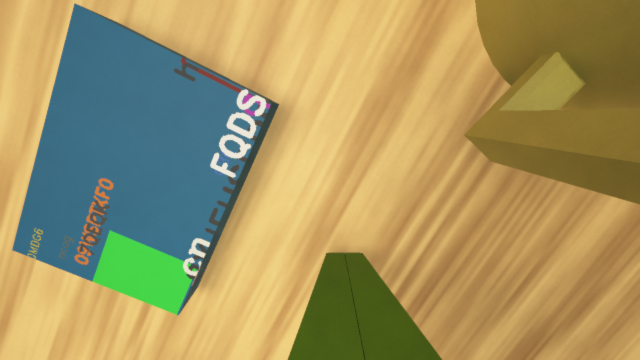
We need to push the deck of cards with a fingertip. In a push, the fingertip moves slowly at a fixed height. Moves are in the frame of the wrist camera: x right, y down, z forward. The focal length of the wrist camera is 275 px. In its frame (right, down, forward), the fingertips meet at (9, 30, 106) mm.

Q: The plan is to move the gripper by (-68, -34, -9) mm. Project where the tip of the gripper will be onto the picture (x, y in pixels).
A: (153, 169)

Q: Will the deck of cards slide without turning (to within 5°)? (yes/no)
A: yes
